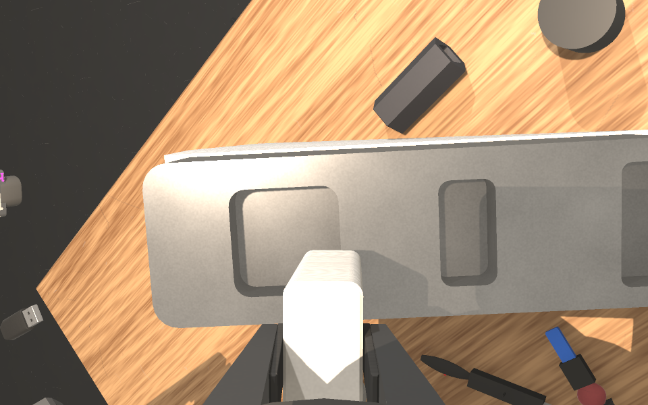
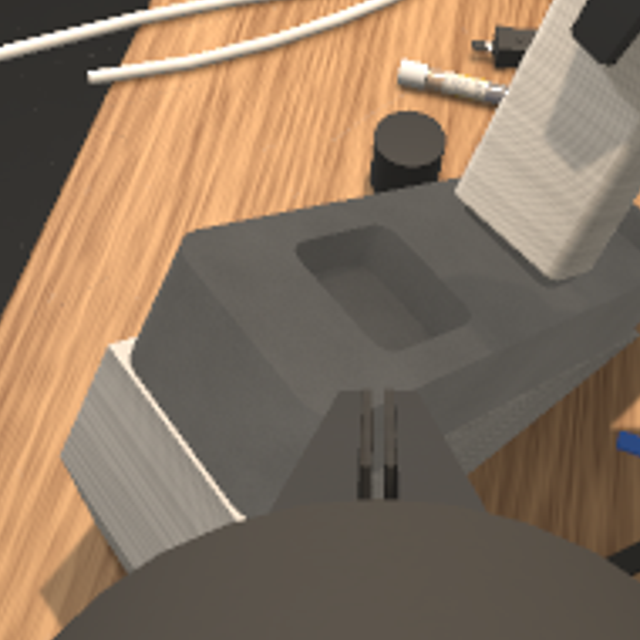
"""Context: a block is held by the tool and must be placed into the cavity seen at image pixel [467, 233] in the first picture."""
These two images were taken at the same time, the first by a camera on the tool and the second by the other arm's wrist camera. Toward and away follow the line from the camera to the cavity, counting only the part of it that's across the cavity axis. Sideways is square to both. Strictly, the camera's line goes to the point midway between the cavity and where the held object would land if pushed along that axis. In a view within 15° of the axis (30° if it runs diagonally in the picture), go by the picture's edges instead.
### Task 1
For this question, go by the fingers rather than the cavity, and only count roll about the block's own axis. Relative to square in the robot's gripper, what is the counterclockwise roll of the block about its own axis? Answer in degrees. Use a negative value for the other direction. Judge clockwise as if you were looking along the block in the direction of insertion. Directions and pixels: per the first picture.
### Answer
0
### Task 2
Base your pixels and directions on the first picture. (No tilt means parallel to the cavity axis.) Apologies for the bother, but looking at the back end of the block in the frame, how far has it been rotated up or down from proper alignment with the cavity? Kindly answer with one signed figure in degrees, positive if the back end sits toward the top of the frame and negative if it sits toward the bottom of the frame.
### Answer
+4°
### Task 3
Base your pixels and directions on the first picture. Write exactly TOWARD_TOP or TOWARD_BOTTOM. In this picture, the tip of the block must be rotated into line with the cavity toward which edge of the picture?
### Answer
TOWARD_TOP
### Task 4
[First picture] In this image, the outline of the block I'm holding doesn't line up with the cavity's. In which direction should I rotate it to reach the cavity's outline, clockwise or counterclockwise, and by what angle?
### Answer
Counterclockwise, 3°.
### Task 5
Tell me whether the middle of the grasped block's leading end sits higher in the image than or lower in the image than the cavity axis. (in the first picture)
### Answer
lower
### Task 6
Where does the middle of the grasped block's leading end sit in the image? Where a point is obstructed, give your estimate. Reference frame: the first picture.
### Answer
(331, 306)
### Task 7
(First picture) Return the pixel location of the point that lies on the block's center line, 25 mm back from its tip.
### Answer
(328, 326)
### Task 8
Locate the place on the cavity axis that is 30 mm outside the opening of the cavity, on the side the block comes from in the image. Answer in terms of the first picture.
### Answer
(488, 250)
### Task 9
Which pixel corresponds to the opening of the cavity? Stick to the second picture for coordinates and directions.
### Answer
(519, 241)
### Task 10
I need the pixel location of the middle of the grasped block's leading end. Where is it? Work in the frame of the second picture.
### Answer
(520, 231)
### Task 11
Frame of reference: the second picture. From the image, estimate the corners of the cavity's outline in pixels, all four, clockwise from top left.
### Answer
(458, 205), (495, 196), (579, 277), (546, 291)
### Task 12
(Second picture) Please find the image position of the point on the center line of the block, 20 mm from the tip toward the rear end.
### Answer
(561, 160)
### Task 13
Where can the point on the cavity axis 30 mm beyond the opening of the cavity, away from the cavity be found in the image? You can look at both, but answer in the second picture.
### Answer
(576, 161)
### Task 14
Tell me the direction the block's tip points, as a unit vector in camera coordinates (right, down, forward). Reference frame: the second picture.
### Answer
[-0.37, 0.78, 0.50]
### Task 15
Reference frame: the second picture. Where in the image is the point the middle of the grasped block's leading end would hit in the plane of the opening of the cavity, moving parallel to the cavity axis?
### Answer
(463, 313)
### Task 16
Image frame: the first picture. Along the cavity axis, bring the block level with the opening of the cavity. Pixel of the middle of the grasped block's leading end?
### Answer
(332, 284)
